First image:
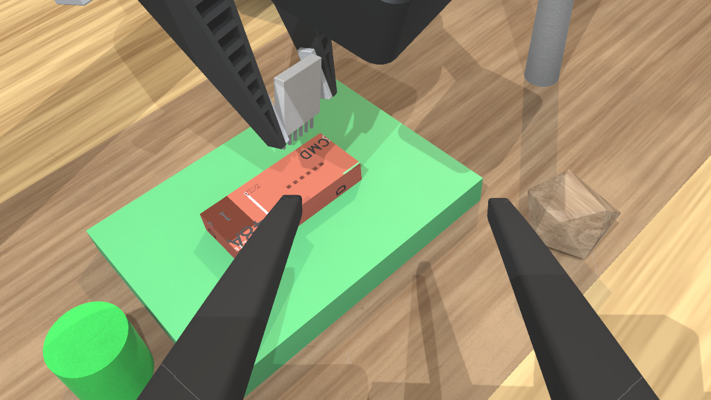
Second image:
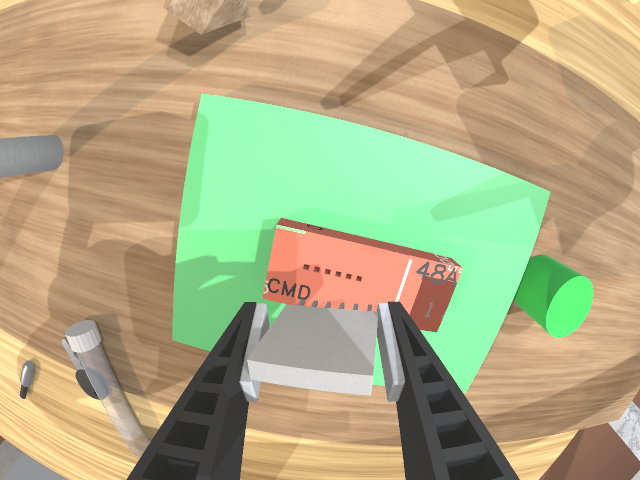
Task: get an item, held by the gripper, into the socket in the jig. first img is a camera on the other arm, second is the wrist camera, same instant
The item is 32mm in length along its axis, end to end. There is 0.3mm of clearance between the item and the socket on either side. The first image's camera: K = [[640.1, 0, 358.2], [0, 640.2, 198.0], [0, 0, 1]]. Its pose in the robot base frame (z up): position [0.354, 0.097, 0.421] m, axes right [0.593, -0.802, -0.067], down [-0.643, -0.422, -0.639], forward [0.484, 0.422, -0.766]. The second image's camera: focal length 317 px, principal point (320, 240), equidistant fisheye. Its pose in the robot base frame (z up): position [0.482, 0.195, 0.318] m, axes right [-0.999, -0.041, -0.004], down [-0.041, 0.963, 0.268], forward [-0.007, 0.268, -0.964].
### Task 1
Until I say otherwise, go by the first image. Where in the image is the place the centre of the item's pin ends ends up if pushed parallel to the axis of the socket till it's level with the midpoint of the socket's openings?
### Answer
(305, 175)
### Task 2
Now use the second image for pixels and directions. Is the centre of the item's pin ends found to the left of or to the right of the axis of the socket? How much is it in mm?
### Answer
0.0 mm
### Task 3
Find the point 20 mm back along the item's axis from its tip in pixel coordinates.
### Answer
(320, 345)
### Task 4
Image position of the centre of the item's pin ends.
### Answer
(335, 303)
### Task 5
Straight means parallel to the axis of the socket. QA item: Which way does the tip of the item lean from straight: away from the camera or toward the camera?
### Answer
The tip leans 3° away from the camera.
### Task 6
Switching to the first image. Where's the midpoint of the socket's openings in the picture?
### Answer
(305, 175)
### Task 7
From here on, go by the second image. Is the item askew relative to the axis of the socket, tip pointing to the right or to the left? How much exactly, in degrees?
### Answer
11° right
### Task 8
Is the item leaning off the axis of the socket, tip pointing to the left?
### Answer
No
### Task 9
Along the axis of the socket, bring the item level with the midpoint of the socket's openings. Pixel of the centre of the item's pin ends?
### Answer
(333, 273)
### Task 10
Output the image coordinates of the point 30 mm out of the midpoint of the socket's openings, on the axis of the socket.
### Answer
(337, 319)
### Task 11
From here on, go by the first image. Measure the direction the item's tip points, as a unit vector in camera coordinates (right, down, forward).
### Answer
[-0.07, 0.74, 0.67]
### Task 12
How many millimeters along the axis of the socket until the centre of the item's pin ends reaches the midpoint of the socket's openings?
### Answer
21.8 mm
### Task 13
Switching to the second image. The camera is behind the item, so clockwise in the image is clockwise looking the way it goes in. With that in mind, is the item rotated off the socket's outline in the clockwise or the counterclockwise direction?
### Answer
It's rotated off in the counterclockwise direction.
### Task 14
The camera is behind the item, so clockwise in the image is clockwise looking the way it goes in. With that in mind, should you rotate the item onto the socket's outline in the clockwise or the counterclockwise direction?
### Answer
Rotate it in the clockwise direction.
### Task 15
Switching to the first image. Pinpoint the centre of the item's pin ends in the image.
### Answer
(297, 137)
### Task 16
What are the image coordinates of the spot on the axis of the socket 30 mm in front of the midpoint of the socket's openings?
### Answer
(294, 122)
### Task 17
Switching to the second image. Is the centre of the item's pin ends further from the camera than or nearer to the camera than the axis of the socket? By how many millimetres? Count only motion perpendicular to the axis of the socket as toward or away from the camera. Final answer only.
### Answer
0.1 mm nearer
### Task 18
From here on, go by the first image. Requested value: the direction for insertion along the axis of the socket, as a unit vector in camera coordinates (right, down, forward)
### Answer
[0.07, 0.64, 0.77]
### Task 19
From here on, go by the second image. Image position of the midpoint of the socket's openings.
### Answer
(332, 273)
